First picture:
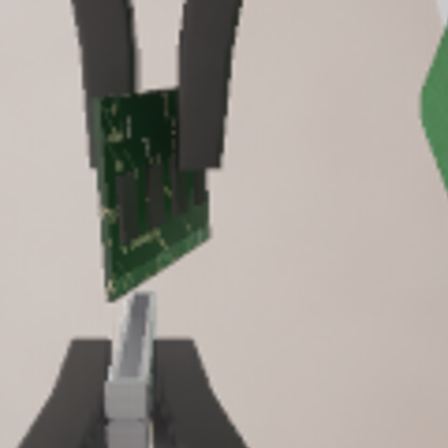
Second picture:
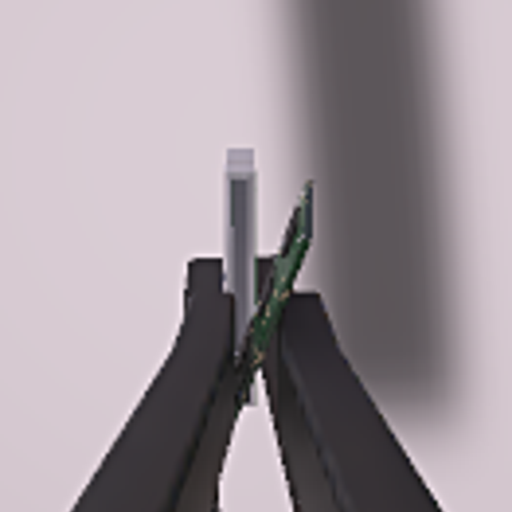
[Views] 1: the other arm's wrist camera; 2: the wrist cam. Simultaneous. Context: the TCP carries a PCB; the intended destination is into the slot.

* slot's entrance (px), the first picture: (136, 328)
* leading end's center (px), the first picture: (165, 267)
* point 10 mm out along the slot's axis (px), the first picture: (136, 282)
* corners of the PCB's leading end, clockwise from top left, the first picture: (108, 301), (203, 239), (209, 240), (115, 302)
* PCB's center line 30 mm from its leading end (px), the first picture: (156, 126)
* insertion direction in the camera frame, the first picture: [-0.01, 0.99, 0.12]
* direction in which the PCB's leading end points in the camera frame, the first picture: [0.07, 0.99, 0.12]
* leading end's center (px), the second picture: (265, 292)
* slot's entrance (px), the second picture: (240, 296)
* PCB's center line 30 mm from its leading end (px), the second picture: (256, 352)
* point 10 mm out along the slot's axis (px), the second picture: (239, 314)
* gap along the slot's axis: 12 mm
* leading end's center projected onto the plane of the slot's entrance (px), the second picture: (264, 272)
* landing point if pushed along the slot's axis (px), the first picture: (164, 320)
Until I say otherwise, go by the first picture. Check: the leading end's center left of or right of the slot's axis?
right
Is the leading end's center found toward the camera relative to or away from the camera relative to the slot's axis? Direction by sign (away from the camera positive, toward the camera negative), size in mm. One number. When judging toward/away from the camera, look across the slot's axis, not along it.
6
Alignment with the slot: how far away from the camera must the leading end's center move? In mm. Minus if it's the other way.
-6
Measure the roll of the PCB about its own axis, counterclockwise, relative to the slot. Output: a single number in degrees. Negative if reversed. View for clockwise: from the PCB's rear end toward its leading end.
-20
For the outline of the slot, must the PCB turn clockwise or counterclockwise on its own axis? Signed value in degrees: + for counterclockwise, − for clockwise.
20
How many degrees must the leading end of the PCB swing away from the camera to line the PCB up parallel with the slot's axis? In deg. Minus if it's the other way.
0
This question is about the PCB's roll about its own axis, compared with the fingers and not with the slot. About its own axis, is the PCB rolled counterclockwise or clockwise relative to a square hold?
clockwise
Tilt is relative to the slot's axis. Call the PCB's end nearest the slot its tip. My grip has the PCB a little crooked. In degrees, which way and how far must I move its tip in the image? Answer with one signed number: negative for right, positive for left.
4°
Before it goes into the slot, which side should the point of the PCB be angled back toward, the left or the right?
It should be angled back toward the left.
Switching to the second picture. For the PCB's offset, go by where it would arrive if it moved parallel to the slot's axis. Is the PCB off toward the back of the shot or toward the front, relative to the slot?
Toward the front
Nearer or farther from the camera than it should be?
nearer
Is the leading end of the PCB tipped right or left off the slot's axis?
right
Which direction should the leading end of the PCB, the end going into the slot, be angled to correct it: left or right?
left
